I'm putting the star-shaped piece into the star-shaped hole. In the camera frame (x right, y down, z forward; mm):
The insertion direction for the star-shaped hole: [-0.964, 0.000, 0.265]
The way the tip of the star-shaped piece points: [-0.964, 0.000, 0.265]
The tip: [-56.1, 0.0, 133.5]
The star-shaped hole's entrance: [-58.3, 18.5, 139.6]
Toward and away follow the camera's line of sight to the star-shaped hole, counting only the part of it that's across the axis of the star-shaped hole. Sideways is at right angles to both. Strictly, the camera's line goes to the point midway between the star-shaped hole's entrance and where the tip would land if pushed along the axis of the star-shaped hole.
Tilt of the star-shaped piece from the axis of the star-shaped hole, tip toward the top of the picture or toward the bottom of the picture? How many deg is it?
0 deg
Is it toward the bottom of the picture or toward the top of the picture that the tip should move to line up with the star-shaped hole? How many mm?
down, 18 mm
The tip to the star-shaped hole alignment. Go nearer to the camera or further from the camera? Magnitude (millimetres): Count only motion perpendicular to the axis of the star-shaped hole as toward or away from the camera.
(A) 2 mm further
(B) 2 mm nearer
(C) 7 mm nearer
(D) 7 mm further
D
